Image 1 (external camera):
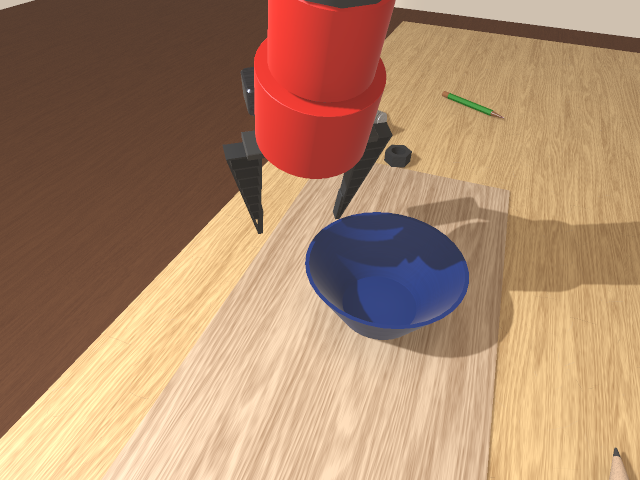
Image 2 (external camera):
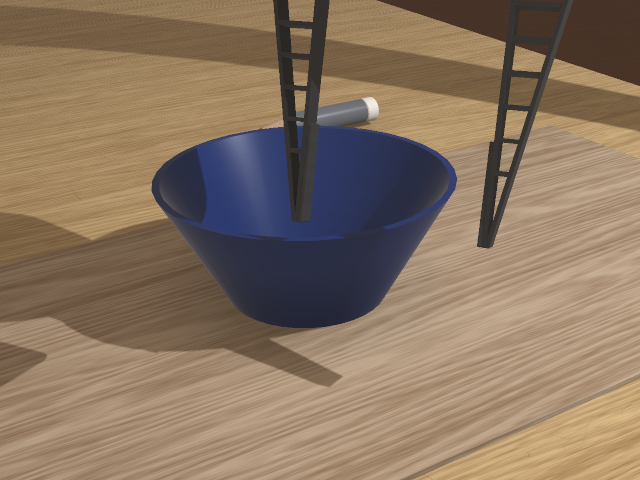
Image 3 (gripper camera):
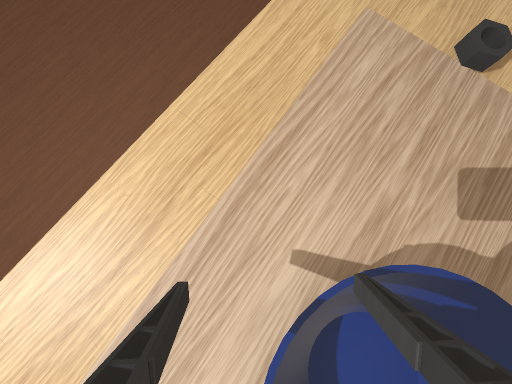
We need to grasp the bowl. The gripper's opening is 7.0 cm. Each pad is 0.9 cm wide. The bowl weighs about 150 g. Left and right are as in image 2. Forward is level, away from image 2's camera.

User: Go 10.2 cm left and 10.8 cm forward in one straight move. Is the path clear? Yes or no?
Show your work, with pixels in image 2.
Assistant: Path of the gripper's tip: (389, 233) to (168, 143)
Height above the table: 6.8 cm to 6.8 cm
Nothing is in the way.
Answer: Yes
